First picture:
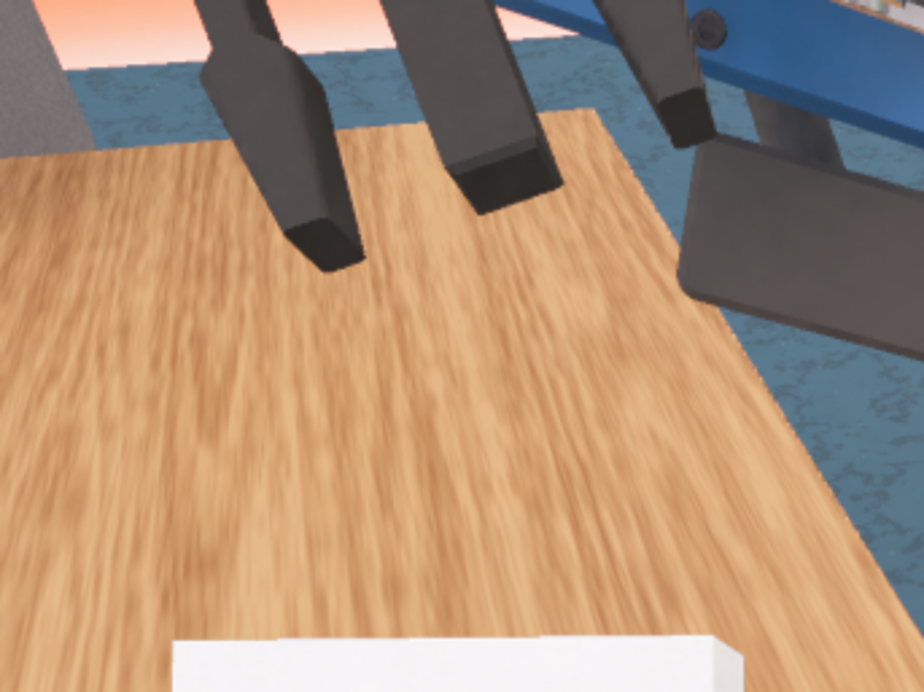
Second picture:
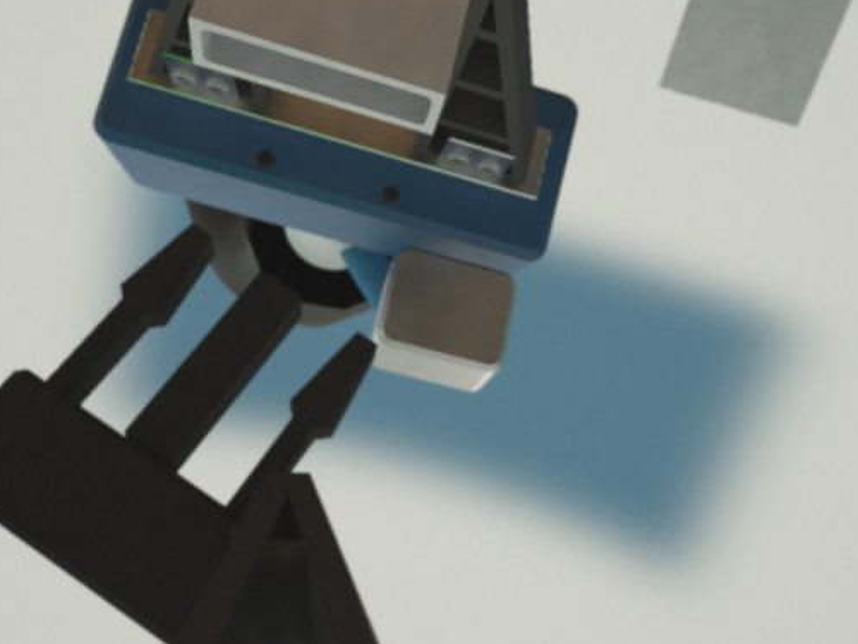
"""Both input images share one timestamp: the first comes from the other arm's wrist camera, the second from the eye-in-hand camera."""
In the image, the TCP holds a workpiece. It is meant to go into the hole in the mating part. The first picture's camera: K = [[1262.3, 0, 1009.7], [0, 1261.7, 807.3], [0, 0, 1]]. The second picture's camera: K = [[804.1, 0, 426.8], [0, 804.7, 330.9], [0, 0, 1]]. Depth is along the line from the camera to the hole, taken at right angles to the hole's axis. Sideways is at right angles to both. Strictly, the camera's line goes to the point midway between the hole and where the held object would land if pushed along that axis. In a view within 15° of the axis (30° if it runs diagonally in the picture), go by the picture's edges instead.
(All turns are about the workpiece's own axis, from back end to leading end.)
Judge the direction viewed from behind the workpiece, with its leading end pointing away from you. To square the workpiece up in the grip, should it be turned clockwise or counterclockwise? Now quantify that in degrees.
Counterclockwise, 12°

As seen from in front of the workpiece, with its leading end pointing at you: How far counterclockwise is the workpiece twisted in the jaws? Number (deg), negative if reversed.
12

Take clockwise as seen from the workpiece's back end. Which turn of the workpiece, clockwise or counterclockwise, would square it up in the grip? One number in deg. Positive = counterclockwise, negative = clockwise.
12
